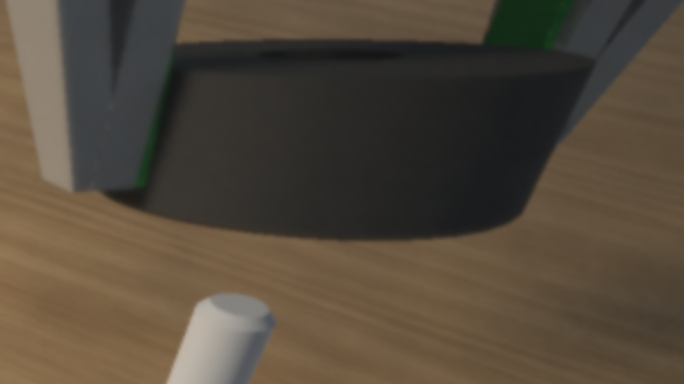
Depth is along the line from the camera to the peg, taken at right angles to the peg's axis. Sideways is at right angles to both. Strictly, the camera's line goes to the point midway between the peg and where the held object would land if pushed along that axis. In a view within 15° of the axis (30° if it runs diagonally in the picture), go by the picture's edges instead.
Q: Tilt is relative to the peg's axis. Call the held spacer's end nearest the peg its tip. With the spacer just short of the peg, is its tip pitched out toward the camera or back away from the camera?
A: Out toward the camera
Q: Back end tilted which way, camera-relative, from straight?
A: Away from the camera.
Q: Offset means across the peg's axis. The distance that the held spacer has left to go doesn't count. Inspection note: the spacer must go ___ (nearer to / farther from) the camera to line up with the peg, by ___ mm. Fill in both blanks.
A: Farther from, 3.4 mm
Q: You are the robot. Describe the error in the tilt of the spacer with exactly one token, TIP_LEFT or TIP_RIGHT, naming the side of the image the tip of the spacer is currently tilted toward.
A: TIP_RIGHT
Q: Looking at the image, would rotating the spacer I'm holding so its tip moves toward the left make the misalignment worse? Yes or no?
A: No
